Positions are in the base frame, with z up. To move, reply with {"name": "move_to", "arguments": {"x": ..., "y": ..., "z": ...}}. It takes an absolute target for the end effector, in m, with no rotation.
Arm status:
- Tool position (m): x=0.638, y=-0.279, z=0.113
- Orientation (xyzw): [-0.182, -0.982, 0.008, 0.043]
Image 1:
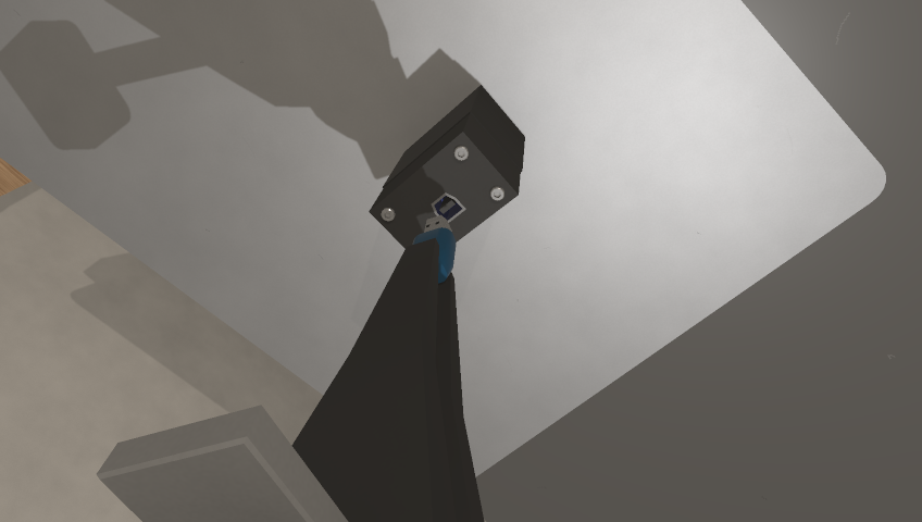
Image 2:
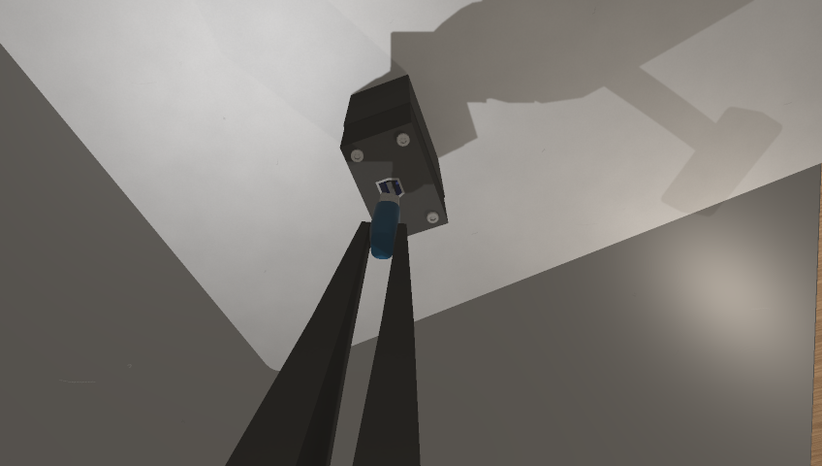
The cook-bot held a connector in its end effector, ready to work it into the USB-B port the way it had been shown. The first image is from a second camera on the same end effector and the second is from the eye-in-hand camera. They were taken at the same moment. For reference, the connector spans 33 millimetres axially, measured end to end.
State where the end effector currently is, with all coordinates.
x=0.638, y=-0.279, z=0.113
